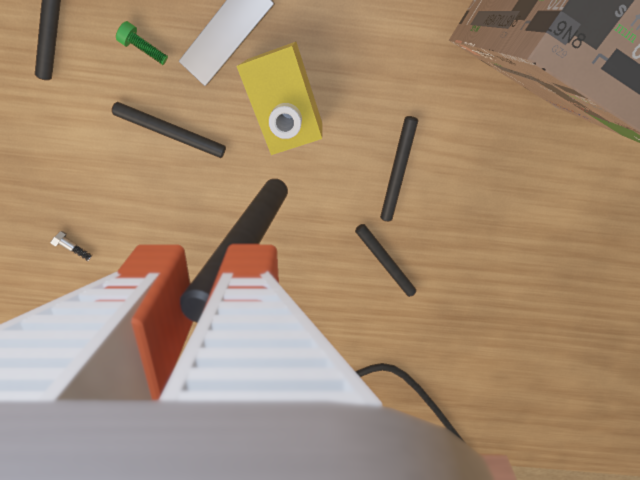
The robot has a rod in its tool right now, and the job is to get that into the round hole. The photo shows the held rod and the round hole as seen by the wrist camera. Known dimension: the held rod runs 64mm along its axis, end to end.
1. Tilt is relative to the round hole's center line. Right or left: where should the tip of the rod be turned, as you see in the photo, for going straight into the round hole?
left
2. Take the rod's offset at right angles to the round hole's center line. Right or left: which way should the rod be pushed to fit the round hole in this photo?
It should be pushed to the left.
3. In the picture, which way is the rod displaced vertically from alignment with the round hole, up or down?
Down
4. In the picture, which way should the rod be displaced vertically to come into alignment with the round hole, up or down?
Up
